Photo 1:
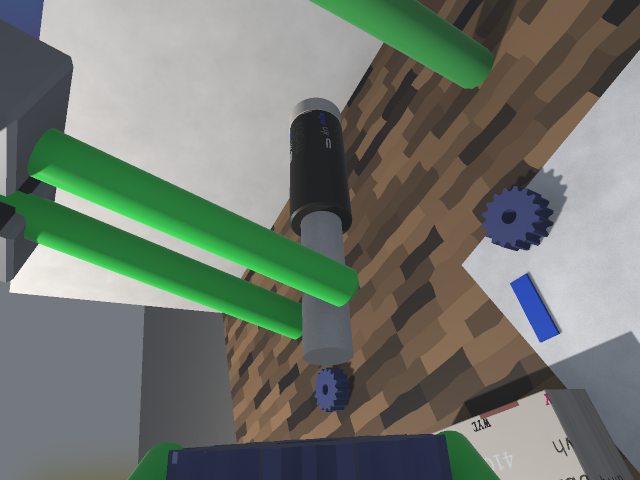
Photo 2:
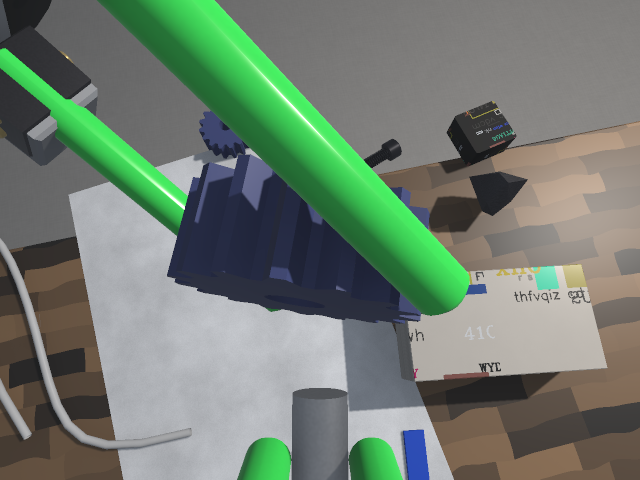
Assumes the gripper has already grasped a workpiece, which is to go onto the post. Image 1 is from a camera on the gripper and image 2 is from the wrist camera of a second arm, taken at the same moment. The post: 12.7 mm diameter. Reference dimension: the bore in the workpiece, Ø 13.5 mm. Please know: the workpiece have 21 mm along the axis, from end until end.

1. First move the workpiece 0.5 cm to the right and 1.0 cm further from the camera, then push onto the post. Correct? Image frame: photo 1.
Not yet. Swing the workpiece's tail end 11.1° nearer to the camera, pivoting on its leading end. Then make that move, and slide it straight on.
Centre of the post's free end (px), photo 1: (328, 357)
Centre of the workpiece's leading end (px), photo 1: (309, 441)
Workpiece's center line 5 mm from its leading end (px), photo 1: (310, 469)
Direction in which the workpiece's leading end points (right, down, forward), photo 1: [-0.05, -0.91, 0.42]
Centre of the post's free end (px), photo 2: (320, 393)
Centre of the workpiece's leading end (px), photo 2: (294, 301)
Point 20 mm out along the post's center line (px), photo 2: (320, 305)
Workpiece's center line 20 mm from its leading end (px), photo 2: (310, 215)
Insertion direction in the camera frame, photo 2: [0.00, 0.99, -0.16]
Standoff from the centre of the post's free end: 2.1 cm
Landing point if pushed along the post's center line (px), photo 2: (293, 402)
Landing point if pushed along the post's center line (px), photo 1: (306, 343)
